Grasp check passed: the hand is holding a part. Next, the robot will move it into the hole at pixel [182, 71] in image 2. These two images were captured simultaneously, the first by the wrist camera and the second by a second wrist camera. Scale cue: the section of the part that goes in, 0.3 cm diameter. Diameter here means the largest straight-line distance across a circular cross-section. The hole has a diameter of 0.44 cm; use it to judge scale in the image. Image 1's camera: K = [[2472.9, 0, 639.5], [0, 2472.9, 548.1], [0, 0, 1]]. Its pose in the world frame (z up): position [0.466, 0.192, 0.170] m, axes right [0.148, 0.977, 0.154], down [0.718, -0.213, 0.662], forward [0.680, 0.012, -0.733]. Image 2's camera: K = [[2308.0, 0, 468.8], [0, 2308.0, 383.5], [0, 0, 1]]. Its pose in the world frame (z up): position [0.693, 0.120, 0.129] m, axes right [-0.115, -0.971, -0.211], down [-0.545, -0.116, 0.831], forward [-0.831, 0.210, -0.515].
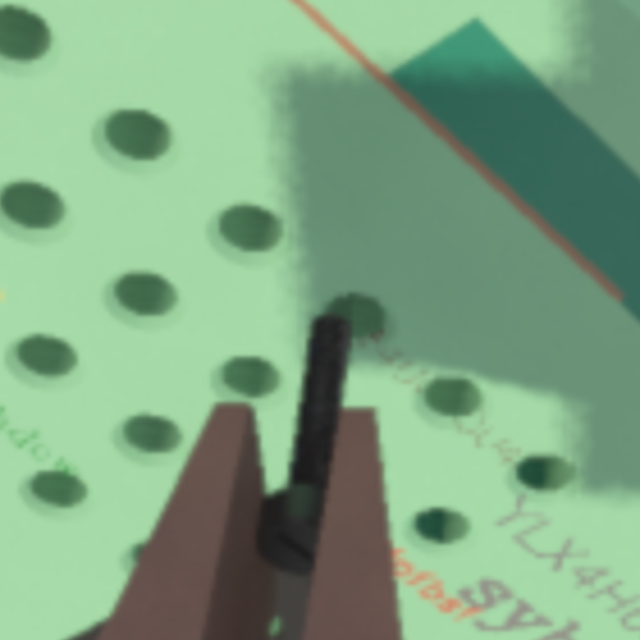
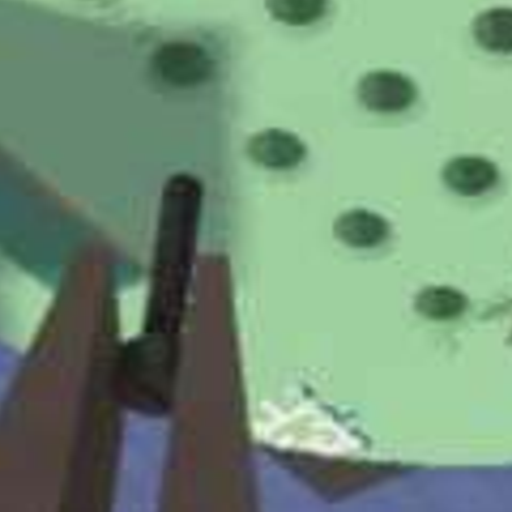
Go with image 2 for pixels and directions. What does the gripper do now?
Move the part 1.3 mm left and 5.4 mm to the near side. Then slide it straight in.
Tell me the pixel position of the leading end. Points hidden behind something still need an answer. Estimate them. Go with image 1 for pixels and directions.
(331, 327)
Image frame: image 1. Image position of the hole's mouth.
(354, 322)
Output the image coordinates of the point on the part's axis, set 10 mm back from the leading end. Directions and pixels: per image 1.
(315, 437)
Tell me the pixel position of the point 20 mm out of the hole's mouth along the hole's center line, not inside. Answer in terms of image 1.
(324, 541)
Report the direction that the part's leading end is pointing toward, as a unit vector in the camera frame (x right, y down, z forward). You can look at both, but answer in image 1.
[0.02, -0.77, 0.64]
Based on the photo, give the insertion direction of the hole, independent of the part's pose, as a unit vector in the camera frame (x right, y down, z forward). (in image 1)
[0.03, -0.77, 0.64]
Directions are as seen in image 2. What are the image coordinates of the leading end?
(184, 186)
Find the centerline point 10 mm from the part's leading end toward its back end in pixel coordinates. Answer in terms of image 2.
(168, 289)
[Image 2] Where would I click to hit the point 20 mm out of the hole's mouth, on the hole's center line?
(150, 277)
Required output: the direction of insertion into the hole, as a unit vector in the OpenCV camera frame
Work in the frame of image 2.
[0.03, -0.77, 0.64]
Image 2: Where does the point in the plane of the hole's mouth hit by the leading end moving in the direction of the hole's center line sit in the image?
(193, 127)
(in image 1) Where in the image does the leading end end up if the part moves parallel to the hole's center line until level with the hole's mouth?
(340, 265)
